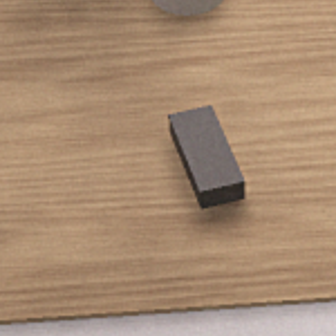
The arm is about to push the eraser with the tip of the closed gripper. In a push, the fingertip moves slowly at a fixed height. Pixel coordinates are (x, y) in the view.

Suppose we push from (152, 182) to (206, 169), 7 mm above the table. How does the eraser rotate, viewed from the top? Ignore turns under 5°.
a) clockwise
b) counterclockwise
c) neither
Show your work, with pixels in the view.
In the view, it goes mostly right.
The center of mass is at (206, 156).
The push's line passes below the center of mass.
Pushing right, below the center of mass, turns it counterclockwise.
Answer: b
